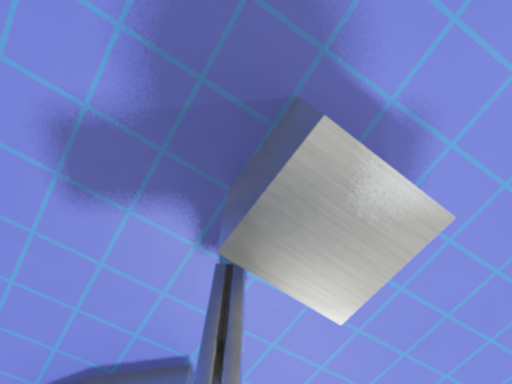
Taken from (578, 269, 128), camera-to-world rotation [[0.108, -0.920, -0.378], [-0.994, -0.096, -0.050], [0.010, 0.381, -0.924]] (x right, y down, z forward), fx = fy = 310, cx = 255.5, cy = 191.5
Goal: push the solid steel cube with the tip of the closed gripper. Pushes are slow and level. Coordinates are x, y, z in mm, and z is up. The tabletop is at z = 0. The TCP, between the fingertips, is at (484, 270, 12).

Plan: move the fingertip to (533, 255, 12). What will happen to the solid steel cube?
It slides, and turns clockwise by about 30° (seen from above).
